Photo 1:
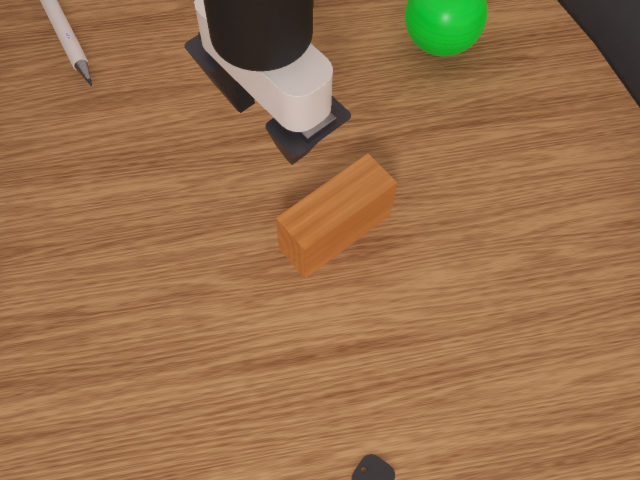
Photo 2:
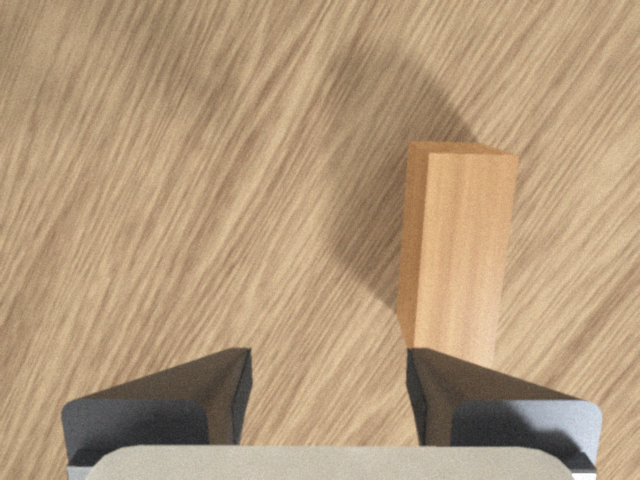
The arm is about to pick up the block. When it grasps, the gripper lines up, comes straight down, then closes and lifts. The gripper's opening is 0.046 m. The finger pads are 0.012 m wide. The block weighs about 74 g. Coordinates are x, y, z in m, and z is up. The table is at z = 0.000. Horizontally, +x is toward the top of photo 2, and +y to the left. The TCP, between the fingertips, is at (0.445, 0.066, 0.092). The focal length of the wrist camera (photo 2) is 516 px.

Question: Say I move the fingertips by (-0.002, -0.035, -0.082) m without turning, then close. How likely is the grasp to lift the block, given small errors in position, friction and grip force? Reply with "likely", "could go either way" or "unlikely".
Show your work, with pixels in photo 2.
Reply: Open fingertips: (355, 279) and (457, 279)
Their height above the table: 0.010 m
Way in: a finger hits the block at (481, 327).
Answer: unlikely

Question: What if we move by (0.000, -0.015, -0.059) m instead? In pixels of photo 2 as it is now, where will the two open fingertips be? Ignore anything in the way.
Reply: (308, 293) and (421, 293)

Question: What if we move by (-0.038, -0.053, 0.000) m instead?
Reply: (423, 473) and (569, 474)

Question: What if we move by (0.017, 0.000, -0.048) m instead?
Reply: (268, 261) and (389, 261)

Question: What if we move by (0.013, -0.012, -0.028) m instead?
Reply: (296, 291) and (430, 291)
